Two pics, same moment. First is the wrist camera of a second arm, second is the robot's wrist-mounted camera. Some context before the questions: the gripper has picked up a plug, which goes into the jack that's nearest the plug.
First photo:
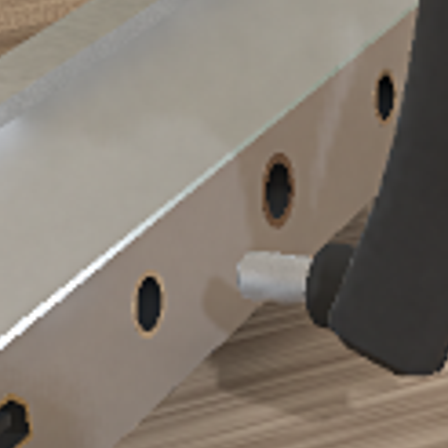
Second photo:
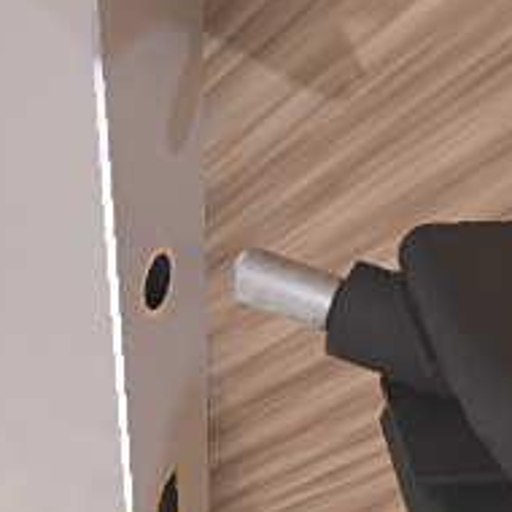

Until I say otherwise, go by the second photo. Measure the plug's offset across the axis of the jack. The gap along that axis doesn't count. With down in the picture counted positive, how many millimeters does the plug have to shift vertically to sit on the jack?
3 mm
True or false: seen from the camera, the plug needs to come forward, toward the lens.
False
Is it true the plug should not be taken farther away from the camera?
No
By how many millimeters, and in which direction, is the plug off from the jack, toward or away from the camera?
4 mm toward the camera
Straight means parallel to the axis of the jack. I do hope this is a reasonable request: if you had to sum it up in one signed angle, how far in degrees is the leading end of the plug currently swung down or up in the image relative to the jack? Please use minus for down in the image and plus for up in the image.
+7°
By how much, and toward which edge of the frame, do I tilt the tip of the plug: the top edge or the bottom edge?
7° toward the bottom edge
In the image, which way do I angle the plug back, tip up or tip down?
Tip down
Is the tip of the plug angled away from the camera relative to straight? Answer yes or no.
no
